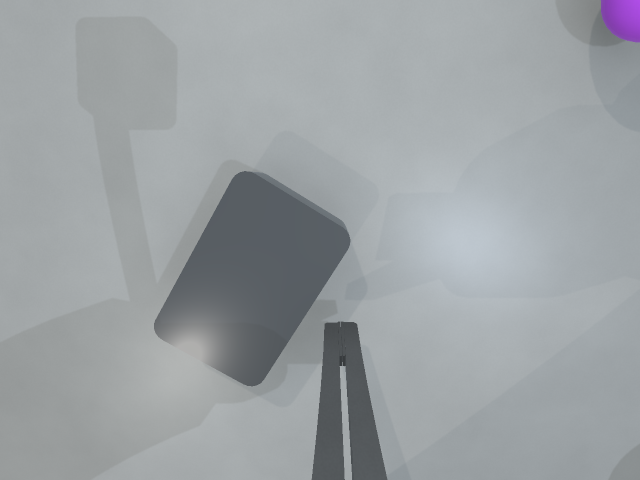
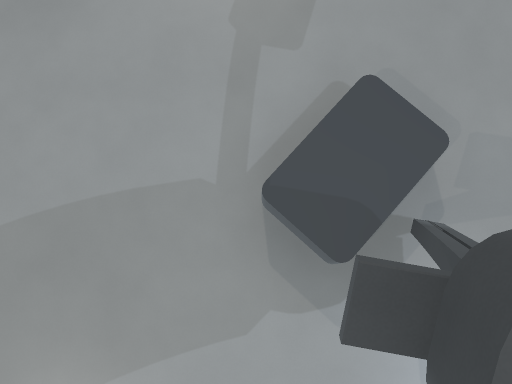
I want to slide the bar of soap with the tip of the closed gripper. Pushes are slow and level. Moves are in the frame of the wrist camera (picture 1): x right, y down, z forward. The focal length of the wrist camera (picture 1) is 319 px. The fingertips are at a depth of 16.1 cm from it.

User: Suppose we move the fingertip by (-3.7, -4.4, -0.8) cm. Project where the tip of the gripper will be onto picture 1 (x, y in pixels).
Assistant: (264, 238)

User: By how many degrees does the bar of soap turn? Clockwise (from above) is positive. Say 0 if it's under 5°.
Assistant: -37
